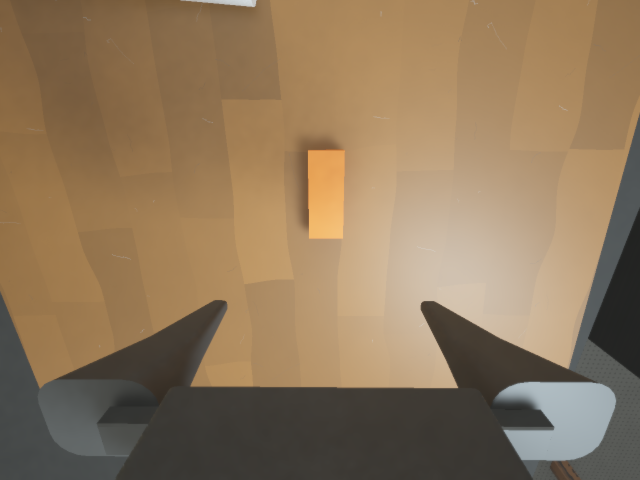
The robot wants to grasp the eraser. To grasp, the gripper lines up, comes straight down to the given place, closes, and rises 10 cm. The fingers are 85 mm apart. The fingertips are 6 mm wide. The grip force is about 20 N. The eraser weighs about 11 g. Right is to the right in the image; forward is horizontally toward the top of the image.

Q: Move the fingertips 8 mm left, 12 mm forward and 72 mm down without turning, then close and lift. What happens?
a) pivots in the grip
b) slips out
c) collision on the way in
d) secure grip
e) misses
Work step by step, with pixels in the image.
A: Open fingertips: (246, 231) and (377, 232)
Their height above the table: 6 mm
Way in: clear.
The fingers overlap it by 6 mm from their tips.
Width at the pads: 21 mm
Once gripped, the pads press on it about 5° from head-on.
Weight: about 11 g
Center of mass: (326, 194), 25 mm horizontally from the middle of where it's gripped
The pads can hold that.
Answer: d

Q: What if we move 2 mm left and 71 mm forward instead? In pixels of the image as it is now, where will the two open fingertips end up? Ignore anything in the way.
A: (203, 135) and (435, 135)

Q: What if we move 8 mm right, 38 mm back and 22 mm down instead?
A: (260, 346) and (415, 347)

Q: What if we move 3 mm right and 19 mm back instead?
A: (238, 341) and (423, 342)
